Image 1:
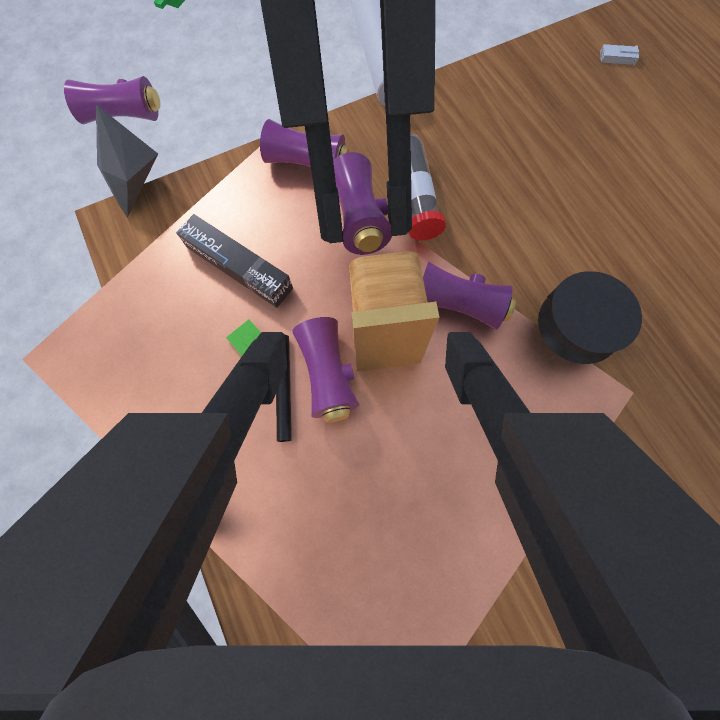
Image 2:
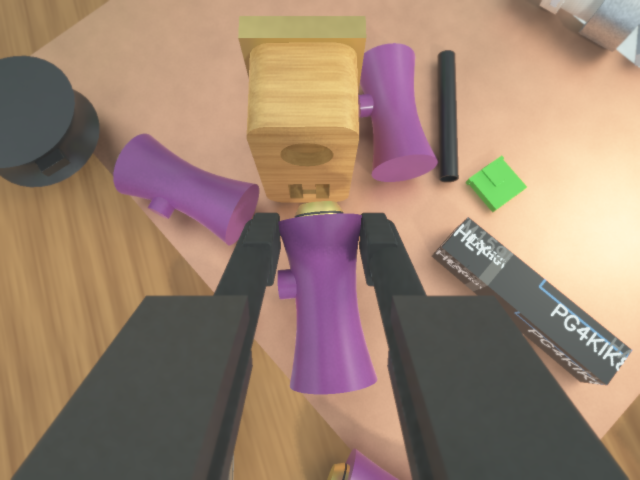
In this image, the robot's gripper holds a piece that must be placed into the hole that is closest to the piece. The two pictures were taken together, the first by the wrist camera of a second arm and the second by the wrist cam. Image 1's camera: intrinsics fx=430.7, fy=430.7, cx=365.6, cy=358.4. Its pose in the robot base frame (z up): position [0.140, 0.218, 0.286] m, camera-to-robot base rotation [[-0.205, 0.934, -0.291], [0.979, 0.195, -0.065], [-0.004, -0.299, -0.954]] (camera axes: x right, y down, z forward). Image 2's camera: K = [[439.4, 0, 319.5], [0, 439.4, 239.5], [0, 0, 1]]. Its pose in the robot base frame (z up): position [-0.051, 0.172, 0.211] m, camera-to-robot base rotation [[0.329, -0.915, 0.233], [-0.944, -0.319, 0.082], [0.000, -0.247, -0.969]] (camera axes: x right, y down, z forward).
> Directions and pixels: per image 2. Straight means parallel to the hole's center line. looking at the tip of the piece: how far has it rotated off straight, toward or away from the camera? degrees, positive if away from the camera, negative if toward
-10°
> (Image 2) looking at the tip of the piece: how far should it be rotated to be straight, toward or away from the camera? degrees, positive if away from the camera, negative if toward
+10°
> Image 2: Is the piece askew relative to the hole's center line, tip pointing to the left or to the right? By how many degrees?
5° left
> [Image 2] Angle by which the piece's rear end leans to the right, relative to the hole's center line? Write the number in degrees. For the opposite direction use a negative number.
5
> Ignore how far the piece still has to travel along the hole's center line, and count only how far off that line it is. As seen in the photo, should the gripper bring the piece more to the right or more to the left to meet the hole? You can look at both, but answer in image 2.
It should bring it more to the left.
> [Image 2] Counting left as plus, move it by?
4.2 mm
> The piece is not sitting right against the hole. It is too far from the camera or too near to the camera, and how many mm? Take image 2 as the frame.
Too near to the camera, by 1.5 mm.
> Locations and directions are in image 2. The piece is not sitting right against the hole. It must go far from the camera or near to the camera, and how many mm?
Far from the camera, by 1.5 mm.
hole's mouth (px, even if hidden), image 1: (381, 273)
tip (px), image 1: (369, 243)
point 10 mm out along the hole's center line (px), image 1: (379, 259)
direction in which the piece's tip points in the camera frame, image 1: [0.21, 0.86, -0.46]
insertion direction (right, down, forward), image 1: [0.13, 0.95, -0.30]
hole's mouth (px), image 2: (306, 155)
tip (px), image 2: (318, 204)
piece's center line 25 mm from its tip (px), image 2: (324, 272)
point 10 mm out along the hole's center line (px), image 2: (306, 179)
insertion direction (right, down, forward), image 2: [0.00, -0.97, 0.25]
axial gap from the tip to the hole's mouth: 20.2 mm
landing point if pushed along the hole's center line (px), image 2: (318, 153)
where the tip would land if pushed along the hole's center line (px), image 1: (374, 273)
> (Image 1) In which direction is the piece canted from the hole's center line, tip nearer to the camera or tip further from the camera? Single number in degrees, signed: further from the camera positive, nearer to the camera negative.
-10
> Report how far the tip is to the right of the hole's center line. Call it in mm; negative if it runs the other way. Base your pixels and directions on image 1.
-4.1
